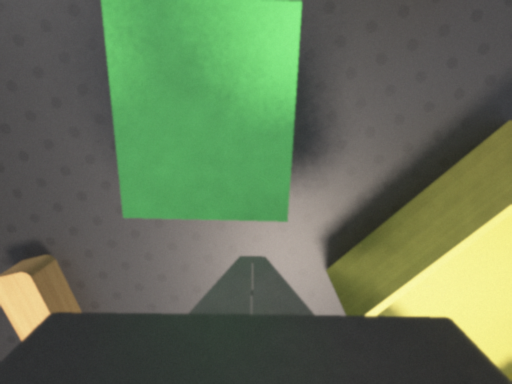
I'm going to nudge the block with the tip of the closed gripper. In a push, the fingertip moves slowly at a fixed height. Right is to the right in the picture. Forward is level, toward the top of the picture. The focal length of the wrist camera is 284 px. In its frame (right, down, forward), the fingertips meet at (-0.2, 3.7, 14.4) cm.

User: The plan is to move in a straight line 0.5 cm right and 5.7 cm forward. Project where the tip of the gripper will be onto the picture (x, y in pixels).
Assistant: (263, 152)

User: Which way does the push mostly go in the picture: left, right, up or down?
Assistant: up

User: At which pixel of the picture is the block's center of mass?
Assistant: (217, 118)

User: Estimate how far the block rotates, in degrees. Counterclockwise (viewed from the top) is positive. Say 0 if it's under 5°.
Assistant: 15
